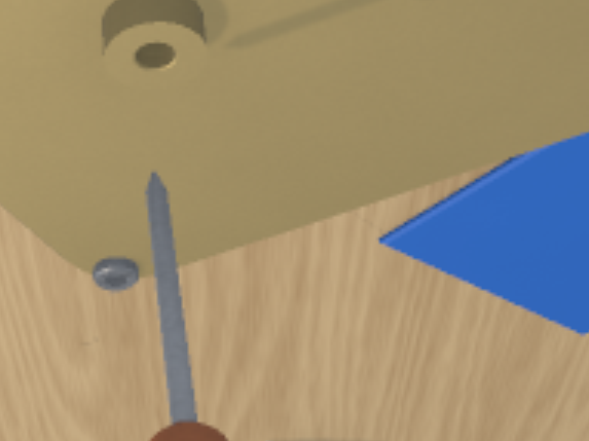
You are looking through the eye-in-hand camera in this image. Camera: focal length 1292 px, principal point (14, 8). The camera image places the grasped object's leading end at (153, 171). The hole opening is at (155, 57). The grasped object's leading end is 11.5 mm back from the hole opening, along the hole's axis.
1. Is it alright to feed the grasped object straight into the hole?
No. Tilt the grasped object's tail end 15° farther from the camera, pivoting on its tip. Shift the grasped object 1.2 mm right and 4.5 mm closer to the camera. Then guide it straight in.

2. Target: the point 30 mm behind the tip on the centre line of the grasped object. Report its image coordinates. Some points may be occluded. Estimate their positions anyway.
(181, 402)

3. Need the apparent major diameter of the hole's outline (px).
40 px

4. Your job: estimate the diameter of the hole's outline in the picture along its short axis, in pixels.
26 px

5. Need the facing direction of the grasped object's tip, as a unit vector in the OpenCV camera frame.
[0.01, -0.53, 0.85]

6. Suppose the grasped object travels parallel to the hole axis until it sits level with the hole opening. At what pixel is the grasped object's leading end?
(146, 84)

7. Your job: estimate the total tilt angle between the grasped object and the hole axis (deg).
15°
